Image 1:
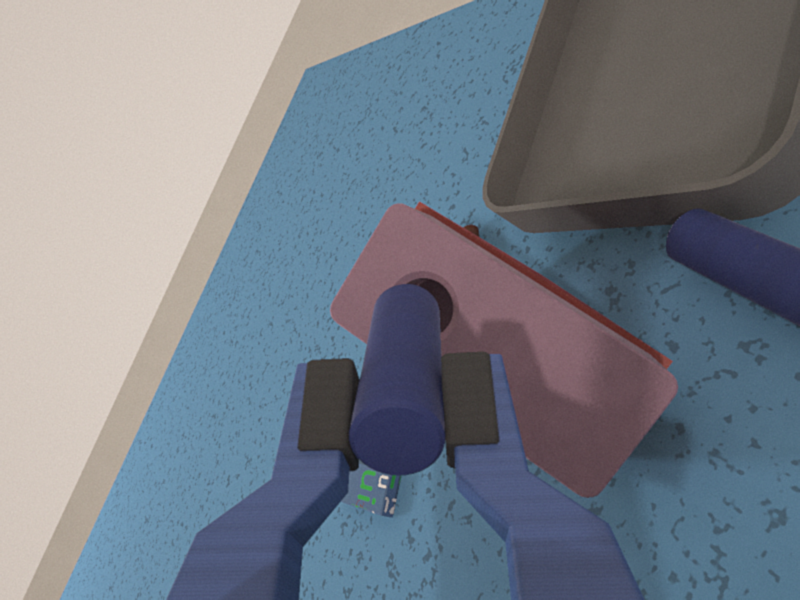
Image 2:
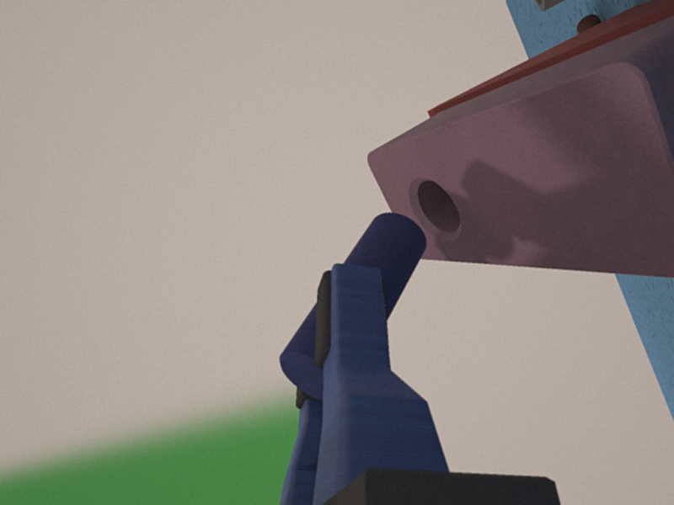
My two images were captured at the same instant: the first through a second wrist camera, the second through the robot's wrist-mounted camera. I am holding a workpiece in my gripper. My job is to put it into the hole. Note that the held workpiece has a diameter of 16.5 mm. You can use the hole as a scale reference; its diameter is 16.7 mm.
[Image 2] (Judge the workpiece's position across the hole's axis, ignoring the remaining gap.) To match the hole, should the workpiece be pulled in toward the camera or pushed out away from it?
Pulled in
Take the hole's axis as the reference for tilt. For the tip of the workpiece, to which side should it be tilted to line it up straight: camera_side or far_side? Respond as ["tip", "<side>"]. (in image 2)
["tip", "camera_side"]
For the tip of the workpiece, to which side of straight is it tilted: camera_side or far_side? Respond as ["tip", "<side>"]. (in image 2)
["tip", "far_side"]
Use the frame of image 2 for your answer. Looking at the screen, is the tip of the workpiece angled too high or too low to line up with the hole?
Too high
